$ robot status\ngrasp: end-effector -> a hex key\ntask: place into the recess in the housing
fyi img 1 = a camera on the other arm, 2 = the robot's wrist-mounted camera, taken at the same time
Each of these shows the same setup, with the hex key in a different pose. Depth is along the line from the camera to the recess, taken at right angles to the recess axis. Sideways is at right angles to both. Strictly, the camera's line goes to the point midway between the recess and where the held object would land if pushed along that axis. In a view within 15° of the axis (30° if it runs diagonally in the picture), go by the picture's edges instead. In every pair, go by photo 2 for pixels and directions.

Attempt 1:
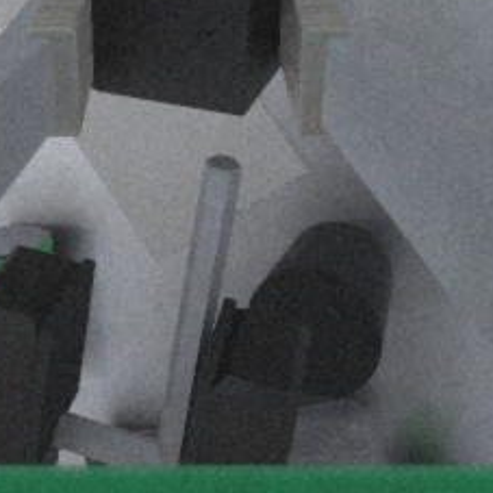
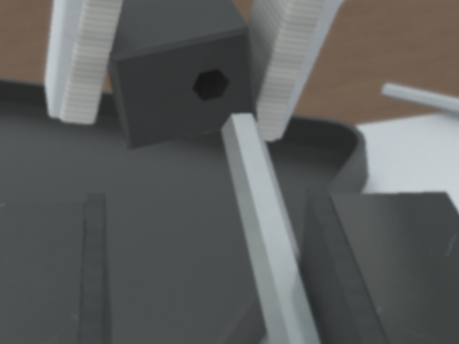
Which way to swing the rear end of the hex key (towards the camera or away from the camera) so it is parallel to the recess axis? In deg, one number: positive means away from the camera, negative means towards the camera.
4
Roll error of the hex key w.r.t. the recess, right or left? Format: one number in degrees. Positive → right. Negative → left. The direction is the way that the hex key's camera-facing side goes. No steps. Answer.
7

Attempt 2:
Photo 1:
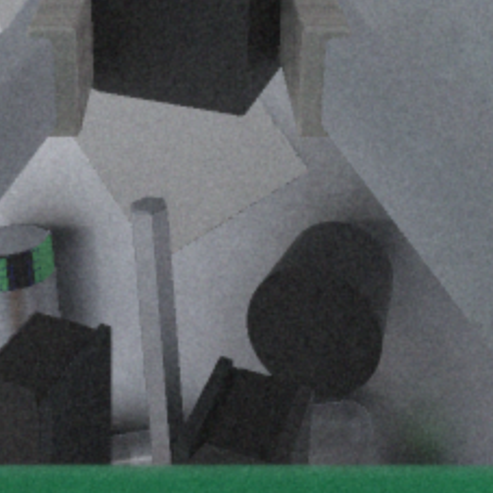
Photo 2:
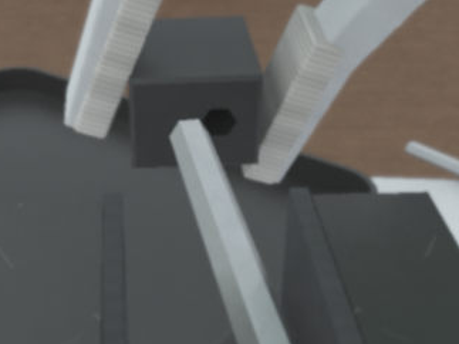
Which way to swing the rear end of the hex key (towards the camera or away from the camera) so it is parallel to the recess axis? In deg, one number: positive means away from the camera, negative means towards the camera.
2
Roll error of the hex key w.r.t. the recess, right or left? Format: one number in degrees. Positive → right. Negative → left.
0

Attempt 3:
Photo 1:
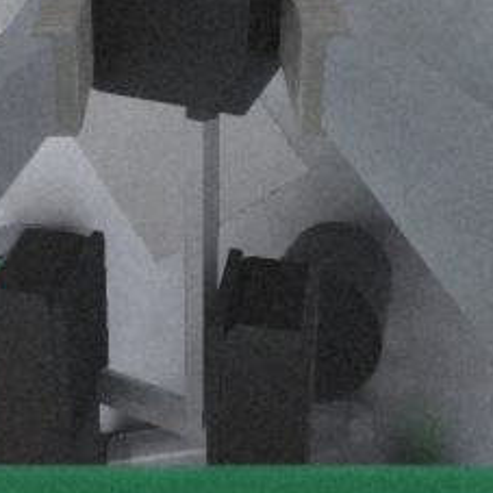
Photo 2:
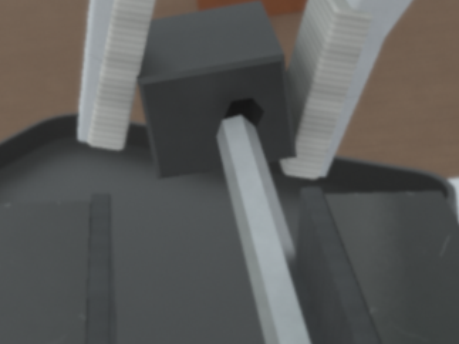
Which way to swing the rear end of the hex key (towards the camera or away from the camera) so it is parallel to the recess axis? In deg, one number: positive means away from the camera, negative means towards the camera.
-1
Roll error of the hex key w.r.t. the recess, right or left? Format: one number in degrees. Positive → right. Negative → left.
-6
